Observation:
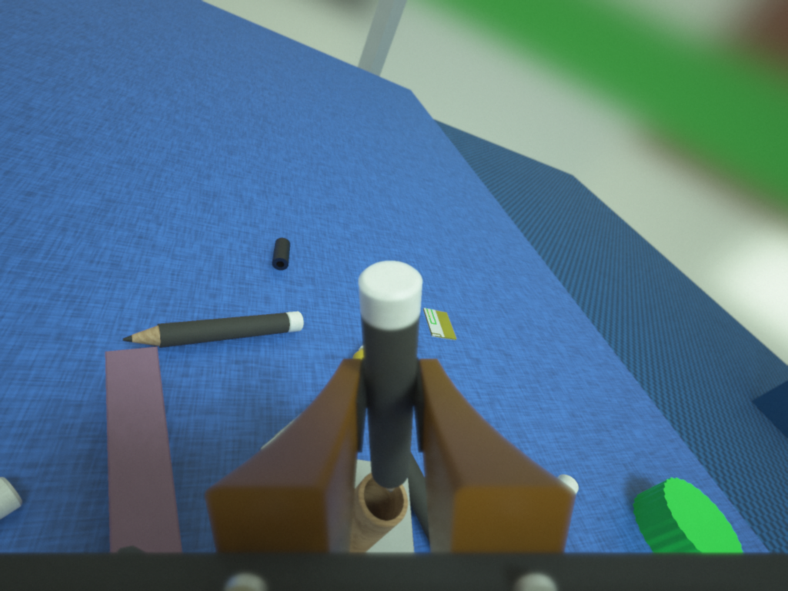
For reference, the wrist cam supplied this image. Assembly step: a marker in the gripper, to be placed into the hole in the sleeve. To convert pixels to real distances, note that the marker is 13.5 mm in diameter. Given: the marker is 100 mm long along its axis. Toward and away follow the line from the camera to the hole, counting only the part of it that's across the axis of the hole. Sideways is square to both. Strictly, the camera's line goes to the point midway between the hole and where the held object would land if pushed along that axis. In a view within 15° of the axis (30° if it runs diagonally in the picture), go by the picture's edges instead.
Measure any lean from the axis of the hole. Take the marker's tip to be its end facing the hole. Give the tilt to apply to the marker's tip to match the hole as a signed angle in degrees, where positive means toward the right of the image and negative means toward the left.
-17°

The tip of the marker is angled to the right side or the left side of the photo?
It is angled to the right side.

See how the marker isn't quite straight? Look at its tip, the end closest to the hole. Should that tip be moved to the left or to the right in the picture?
Left
